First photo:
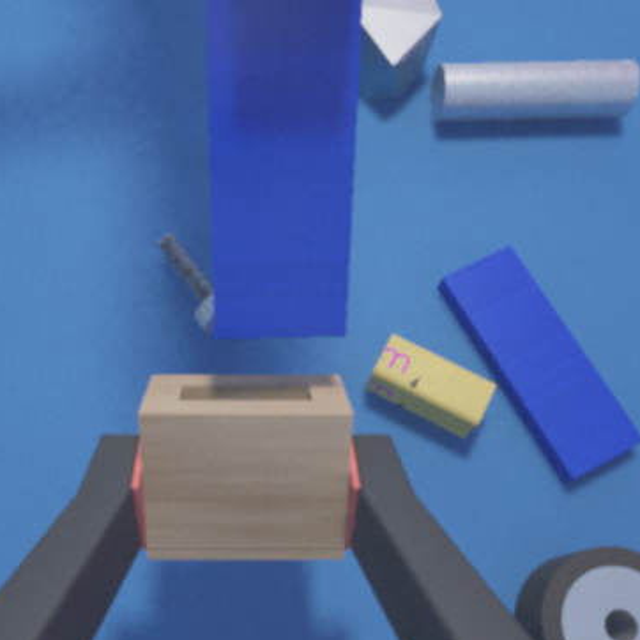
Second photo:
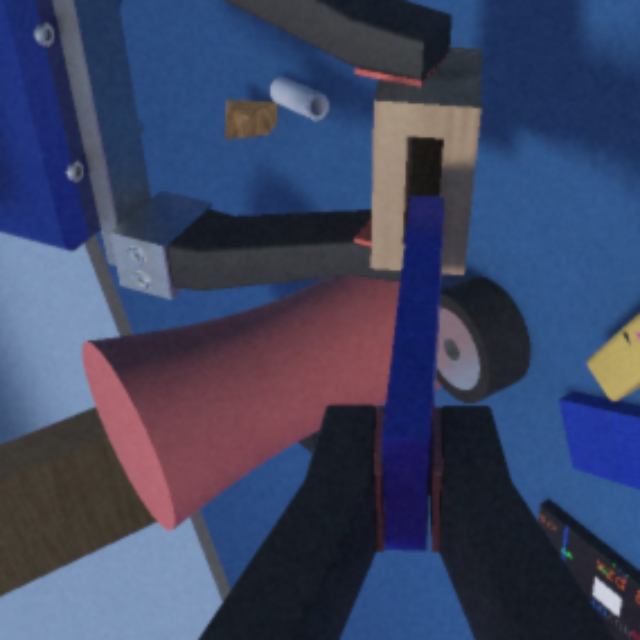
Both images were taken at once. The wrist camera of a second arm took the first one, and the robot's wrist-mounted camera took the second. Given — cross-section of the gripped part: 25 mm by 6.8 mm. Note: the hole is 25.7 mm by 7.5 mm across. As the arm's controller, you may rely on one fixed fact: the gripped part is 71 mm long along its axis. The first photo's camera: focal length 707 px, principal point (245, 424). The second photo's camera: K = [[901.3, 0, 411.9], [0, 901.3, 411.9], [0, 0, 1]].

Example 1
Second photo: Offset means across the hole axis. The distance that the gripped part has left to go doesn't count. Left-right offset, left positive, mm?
-2.0 mm
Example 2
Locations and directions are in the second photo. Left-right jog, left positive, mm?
2.0 mm
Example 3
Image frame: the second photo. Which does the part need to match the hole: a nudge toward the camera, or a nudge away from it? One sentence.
It needs a nudge toward the camera.
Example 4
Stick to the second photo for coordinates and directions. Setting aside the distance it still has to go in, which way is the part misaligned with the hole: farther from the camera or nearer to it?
Farther
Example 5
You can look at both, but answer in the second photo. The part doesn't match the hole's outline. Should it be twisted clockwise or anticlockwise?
clockwise
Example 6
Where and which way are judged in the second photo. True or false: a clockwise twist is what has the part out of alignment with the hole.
False
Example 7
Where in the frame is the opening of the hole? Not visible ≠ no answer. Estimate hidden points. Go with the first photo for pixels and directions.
(245, 393)
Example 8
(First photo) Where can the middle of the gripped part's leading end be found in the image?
(278, 333)
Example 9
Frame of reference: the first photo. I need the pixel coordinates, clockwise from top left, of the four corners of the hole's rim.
(182, 386), (309, 386), (312, 400), (179, 400)
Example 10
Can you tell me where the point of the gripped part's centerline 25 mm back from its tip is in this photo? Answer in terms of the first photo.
(280, 198)
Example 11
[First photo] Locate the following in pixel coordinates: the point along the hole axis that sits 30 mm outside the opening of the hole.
(245, 238)
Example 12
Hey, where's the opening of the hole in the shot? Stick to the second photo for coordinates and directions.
(422, 193)
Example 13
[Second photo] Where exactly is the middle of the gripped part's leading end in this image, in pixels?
(426, 249)
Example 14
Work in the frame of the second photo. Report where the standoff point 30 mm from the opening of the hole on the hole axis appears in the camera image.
(413, 271)
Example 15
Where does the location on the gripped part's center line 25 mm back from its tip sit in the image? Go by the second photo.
(420, 319)
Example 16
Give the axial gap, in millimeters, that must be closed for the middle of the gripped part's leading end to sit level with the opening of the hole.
11.8 mm
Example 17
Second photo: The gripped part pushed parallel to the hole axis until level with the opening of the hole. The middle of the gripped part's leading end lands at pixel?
(428, 220)
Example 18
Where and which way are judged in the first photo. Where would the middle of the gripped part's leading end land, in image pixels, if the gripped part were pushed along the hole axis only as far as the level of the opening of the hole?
(277, 390)
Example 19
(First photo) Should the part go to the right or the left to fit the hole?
It should go to the left.
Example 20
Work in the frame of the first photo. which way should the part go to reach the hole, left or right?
left
